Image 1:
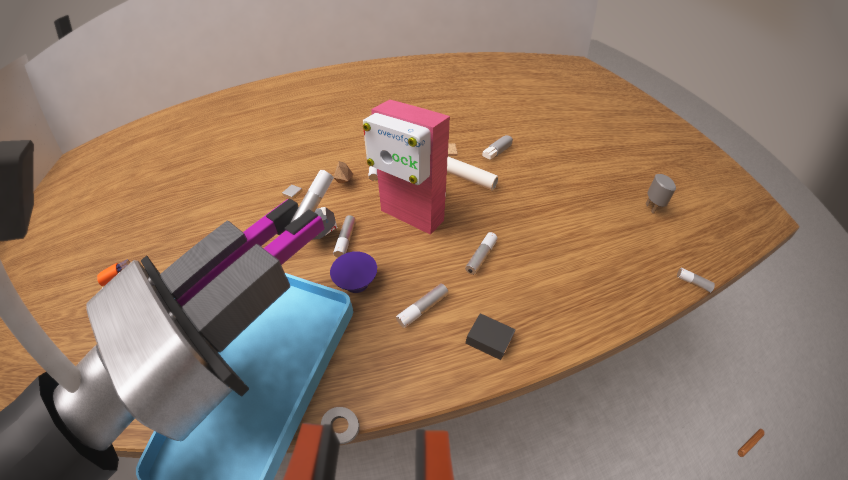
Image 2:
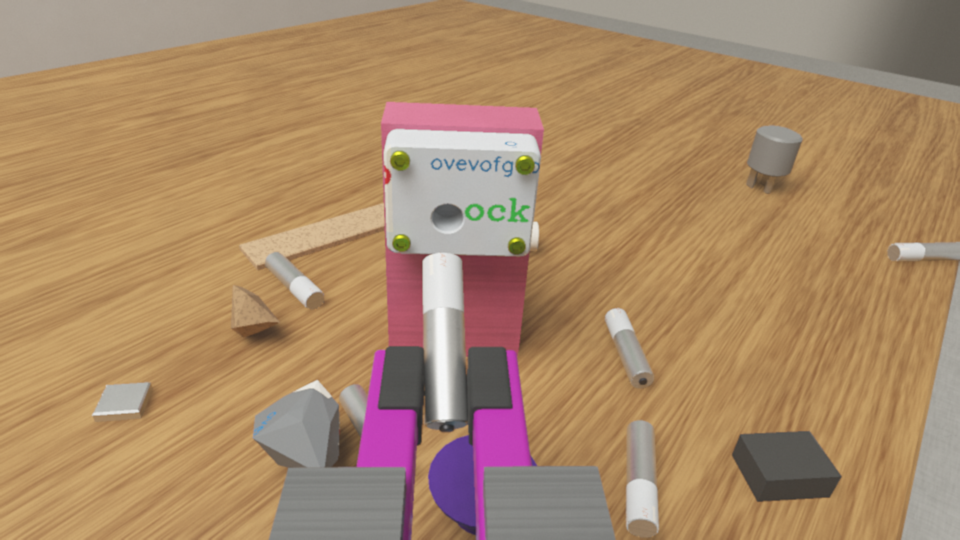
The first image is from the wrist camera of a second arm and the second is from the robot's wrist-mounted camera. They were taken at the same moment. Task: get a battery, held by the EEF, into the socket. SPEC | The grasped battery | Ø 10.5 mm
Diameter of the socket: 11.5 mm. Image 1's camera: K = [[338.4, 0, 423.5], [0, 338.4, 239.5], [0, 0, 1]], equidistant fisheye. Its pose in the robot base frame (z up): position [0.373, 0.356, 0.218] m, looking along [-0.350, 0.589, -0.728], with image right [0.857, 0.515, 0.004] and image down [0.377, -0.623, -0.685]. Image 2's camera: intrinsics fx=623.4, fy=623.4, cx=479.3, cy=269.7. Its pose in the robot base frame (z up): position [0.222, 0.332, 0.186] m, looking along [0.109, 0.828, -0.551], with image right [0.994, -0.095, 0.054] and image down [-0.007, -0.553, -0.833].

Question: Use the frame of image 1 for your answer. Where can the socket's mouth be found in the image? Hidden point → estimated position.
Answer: [386, 157]

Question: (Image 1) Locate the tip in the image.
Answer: [327, 173]

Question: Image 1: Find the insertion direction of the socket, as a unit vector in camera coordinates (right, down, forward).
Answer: [0.56, -0.60, 0.57]

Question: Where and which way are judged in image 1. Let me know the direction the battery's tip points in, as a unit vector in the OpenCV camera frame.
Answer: [0.45, -0.88, 0.15]

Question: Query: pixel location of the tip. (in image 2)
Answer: [442, 261]

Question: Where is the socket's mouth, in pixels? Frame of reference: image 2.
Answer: [447, 218]

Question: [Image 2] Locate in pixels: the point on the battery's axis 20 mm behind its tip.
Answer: [444, 330]

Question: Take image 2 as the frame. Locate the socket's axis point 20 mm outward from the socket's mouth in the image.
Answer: [447, 247]

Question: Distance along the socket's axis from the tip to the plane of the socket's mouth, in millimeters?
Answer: 57 mm

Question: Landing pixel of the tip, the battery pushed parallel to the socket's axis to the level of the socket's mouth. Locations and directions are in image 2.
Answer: [444, 172]

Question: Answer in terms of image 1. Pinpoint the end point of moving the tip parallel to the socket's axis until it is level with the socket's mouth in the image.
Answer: [383, 136]

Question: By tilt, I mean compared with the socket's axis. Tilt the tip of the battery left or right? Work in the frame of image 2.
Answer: Right

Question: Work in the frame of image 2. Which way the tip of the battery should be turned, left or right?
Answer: It should be turned to the right.

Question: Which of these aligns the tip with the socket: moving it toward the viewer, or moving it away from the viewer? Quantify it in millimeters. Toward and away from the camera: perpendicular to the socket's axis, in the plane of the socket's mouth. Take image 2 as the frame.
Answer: 18 mm away

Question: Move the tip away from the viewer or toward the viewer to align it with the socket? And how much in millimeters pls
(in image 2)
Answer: 18 mm away

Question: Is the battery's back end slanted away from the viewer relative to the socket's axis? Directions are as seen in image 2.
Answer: yes

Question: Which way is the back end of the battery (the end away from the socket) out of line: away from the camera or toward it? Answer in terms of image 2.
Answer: Away from the camera

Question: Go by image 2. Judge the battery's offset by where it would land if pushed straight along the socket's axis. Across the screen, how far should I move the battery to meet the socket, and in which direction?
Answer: 1 mm to the right

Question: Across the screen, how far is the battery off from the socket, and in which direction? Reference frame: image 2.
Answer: 1 mm to the left

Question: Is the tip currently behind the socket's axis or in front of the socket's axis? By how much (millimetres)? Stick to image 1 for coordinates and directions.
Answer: 11 mm in front
